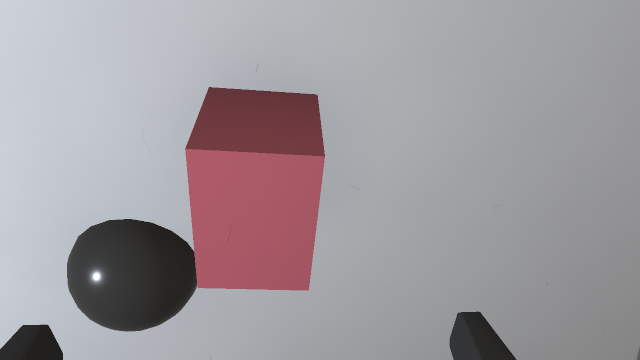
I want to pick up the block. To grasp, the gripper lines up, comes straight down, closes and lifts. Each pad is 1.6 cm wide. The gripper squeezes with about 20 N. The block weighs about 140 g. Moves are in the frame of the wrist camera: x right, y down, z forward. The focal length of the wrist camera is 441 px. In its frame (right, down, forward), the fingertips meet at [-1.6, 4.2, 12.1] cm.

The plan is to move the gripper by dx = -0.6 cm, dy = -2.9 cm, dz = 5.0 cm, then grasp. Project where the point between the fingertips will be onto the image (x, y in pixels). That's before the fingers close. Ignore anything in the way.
[262, 214]

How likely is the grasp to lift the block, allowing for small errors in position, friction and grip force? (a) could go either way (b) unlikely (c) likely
c
